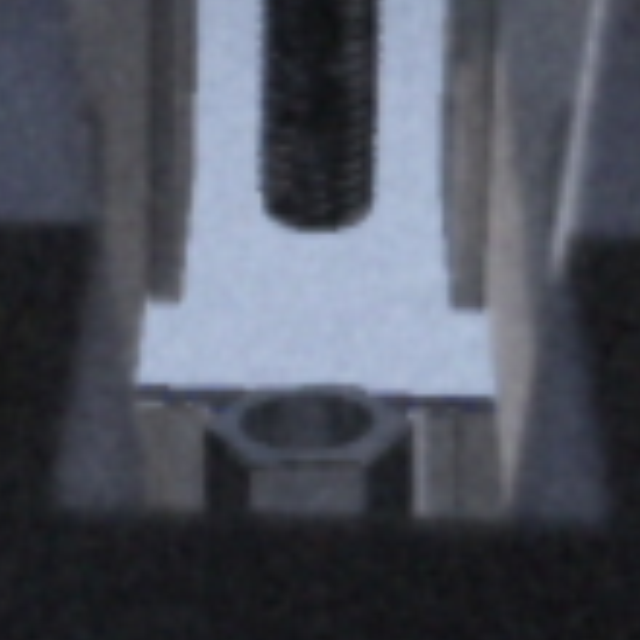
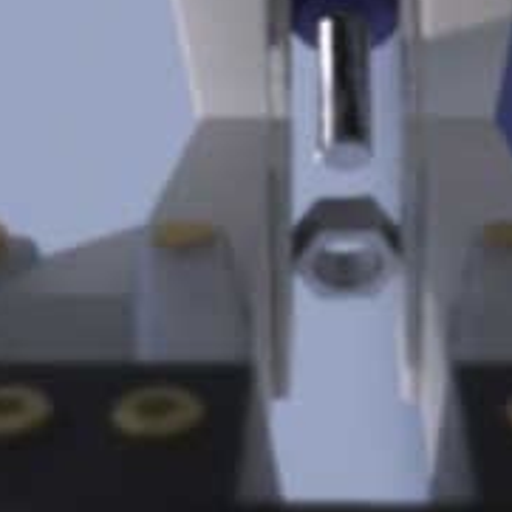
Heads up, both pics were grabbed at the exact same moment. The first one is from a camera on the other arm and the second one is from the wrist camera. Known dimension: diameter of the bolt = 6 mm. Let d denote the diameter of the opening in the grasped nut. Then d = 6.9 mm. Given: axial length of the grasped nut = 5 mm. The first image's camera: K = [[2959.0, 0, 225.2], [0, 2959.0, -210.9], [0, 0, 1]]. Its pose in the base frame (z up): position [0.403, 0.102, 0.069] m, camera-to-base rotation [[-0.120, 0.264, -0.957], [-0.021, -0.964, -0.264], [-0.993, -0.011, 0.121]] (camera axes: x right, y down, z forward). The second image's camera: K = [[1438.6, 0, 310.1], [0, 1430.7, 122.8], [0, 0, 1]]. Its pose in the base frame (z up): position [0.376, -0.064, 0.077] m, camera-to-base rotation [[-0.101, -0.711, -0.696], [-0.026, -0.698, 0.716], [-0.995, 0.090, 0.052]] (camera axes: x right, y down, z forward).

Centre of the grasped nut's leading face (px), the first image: [306, 421]
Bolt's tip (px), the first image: [315, 203]
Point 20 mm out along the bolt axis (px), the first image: [307, 521]
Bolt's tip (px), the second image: [345, 157]
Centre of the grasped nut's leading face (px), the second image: [344, 228]
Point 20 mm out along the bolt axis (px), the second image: [346, 324]
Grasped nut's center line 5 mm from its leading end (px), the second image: [347, 265]
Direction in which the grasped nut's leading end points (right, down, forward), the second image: [-0.04, -0.66, 0.75]
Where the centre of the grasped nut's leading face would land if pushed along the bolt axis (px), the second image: [343, 139]
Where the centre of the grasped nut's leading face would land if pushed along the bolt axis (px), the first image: [311, 240]
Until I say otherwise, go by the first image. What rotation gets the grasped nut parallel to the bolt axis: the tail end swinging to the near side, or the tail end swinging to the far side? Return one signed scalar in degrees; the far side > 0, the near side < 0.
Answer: 13
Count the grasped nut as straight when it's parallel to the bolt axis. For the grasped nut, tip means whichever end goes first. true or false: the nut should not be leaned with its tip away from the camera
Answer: true
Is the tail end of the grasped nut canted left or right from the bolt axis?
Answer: Right
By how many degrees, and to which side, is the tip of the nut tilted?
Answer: 3° to the left
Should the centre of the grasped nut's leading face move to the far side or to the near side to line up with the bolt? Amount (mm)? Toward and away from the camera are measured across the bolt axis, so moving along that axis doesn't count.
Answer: 3 mm to the far side
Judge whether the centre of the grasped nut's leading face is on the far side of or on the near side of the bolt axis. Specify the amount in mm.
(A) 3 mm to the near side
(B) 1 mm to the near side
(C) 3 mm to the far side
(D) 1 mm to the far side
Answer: A
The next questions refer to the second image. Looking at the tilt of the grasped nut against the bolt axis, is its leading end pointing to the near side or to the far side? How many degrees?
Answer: 13 degrees to the far side
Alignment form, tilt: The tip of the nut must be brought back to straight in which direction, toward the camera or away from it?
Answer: The tip must be brought back 13° toward the camera.
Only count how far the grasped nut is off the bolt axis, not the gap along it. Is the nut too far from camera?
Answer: No
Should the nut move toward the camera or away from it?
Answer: away
